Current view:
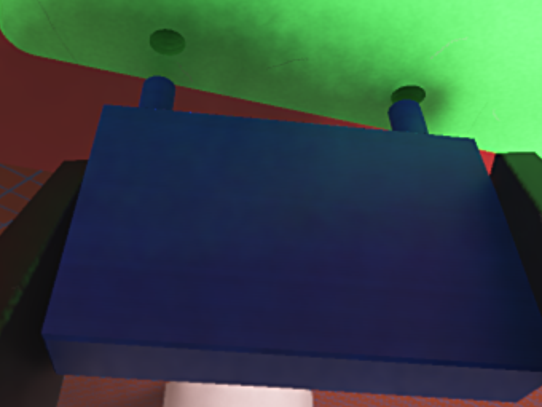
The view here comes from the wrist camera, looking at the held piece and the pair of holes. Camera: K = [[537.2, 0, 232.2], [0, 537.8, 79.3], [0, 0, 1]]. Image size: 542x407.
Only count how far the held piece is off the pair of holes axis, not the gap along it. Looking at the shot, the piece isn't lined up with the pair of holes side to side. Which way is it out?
Left
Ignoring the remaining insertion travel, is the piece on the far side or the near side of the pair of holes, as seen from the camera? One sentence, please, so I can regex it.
It is on the far side.
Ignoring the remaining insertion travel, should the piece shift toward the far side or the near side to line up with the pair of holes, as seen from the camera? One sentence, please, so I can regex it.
It should shift toward the near side.
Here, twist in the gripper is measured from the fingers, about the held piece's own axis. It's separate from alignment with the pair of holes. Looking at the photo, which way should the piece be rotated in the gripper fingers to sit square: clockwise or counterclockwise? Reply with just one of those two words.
counterclockwise
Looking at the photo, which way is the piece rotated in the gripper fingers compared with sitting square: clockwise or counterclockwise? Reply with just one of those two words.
clockwise
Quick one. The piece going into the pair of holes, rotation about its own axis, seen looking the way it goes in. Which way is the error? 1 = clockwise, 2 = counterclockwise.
2
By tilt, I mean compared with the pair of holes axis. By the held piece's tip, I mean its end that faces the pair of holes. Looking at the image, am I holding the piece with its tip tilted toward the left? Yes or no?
Yes
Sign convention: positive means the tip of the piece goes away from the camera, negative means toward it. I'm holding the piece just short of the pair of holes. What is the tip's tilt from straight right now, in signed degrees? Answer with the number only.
4
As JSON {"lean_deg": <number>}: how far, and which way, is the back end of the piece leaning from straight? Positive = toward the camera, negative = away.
{"lean_deg": 4}
